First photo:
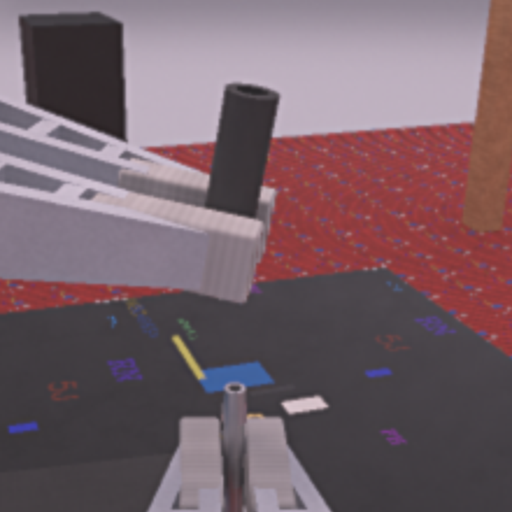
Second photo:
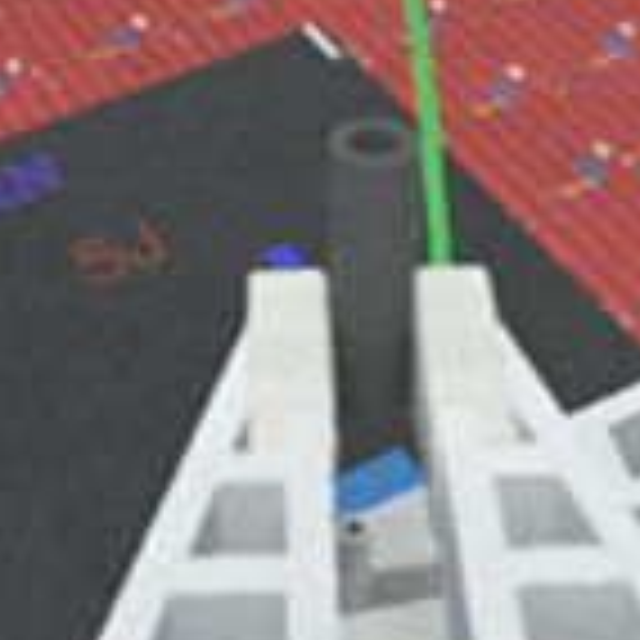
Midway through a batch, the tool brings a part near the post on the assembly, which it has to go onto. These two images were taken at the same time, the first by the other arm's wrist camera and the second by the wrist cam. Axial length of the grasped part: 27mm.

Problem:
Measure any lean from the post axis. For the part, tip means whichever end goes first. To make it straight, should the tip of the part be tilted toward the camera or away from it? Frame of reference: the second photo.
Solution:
The tip should be tilted 8.4° away from the camera.
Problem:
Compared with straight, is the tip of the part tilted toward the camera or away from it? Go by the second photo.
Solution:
The tip is tilted 8.4° toward the camera.
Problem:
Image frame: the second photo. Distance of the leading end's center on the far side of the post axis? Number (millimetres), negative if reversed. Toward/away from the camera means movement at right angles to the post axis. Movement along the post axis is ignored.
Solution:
-2.6
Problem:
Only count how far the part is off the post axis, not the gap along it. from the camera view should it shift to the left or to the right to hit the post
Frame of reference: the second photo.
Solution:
to the left
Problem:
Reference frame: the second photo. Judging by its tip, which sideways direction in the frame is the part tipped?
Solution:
Right
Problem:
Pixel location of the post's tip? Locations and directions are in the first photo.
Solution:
(235, 388)
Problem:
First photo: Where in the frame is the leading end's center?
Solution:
(219, 267)
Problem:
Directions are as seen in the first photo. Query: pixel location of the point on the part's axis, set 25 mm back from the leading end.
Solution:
(250, 102)
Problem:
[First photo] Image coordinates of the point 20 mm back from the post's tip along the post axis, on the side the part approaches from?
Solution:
(238, 275)
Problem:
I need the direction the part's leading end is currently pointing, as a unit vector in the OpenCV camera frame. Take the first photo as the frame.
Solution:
[-0.15, 0.87, 0.48]
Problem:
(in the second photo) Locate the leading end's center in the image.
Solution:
(370, 398)
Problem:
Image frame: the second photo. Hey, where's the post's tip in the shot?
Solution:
(353, 527)
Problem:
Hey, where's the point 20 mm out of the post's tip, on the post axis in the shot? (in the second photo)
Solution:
(359, 386)
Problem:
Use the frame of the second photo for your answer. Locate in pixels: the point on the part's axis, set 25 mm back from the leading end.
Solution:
(374, 158)
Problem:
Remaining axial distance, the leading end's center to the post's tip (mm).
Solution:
21.4 mm
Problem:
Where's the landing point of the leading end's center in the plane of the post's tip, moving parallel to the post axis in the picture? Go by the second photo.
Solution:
(362, 550)
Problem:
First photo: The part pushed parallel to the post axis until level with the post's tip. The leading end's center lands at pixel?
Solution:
(217, 388)
